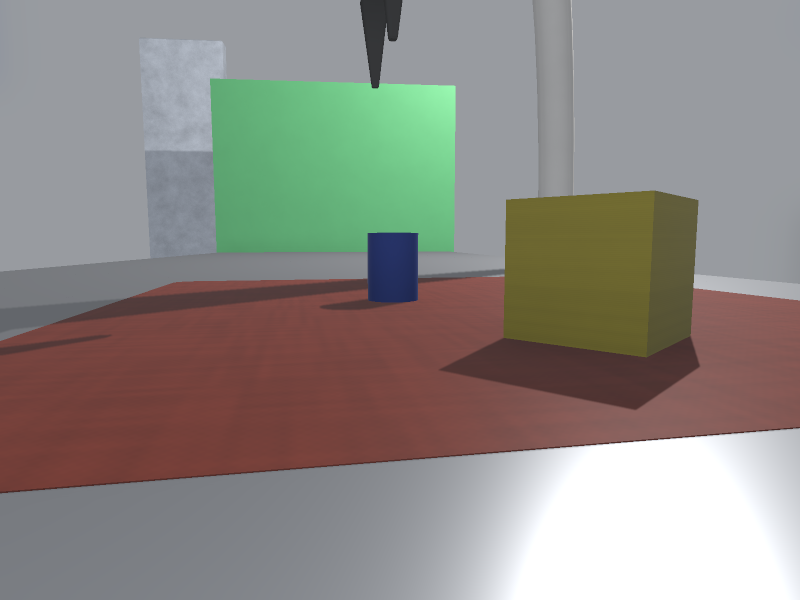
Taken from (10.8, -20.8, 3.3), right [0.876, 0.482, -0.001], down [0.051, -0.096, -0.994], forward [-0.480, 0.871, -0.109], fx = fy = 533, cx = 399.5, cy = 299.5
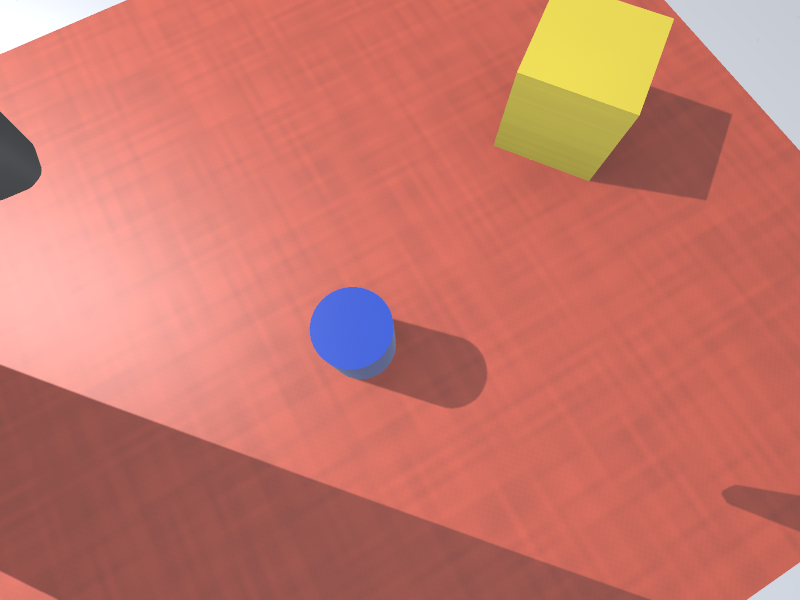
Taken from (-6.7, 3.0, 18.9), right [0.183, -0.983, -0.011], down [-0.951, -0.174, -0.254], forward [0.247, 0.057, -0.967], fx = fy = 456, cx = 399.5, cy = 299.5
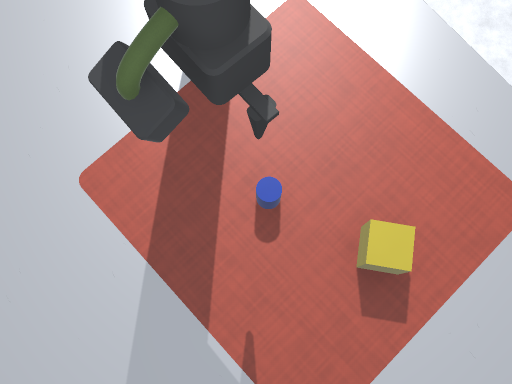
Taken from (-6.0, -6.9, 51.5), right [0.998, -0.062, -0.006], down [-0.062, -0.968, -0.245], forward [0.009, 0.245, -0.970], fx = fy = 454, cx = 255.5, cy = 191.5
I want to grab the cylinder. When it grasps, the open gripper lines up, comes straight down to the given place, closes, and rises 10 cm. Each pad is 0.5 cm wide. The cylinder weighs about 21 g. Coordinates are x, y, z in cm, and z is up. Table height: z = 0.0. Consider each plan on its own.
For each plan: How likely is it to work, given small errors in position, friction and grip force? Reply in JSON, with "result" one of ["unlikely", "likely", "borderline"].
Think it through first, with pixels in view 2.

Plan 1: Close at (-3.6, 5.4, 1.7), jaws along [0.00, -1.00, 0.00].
Open fingertips: (242, 304) and (479, 346)
Their height above the table: 1.7 cm
Way in: clear.
The fingers overlap it by 2.0 cm from their tips.
Width at the pads: 2.7 cm
Once gripped, the pads press on it about 5° from head-on.
Weight: about 21 g
Center of mass: (357, 336), 0.5 cm horizontally from the middle of where it's gripped
The pads can hold that.
Answer: {"result": "likely"}

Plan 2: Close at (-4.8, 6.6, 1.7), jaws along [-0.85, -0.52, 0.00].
Open fingertips: (285, 243) and (362, 471)
Their height above the table: 1.7 cm
Way in: clear.
The fingers overlap it by 2.1 cm from their tips.
They meet a corner or a slope.
That's too steep for friction to hold.
Answer: {"result": "unlikely"}
